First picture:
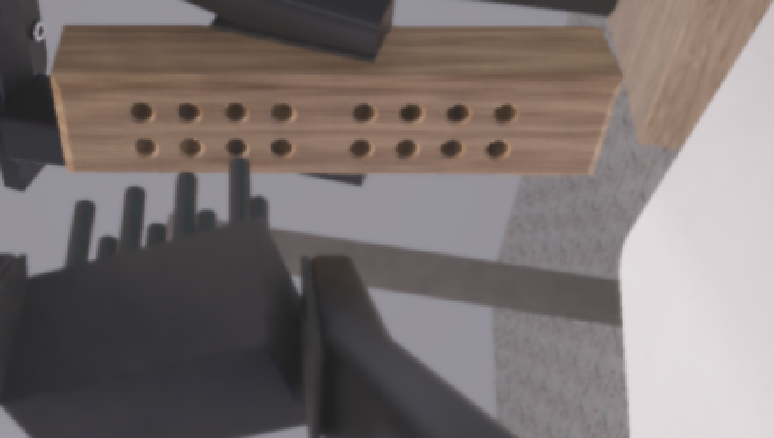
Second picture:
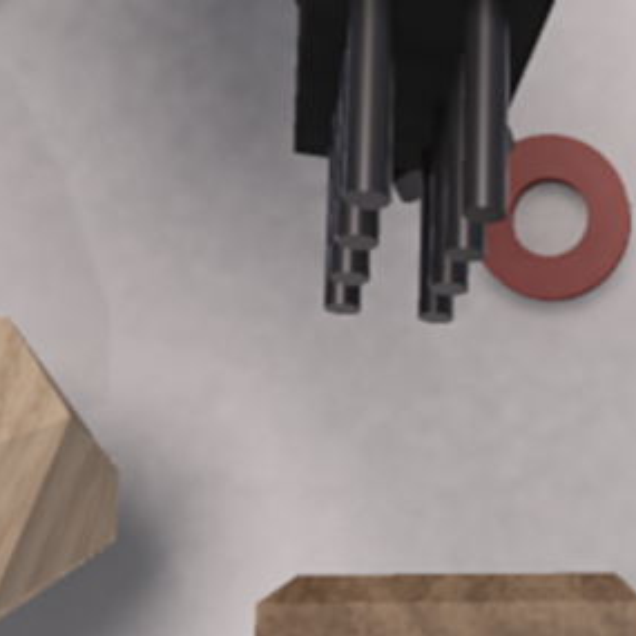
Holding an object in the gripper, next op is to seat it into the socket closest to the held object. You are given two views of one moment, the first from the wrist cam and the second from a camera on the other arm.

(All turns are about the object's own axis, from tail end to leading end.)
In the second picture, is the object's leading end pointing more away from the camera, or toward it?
Toward
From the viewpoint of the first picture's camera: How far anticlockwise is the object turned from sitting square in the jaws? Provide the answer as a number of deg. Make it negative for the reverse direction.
19
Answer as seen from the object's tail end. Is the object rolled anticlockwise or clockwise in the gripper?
Anticlockwise
